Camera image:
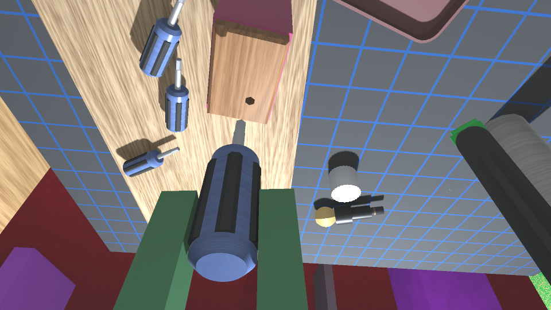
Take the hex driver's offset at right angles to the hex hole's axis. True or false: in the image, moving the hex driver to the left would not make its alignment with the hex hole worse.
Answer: False
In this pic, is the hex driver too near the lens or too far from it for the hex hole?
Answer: Too near
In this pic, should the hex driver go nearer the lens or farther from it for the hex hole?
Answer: Farther
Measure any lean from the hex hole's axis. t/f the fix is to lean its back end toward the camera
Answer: false
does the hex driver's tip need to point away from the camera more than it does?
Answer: no
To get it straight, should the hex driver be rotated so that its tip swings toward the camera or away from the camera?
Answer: Toward the camera
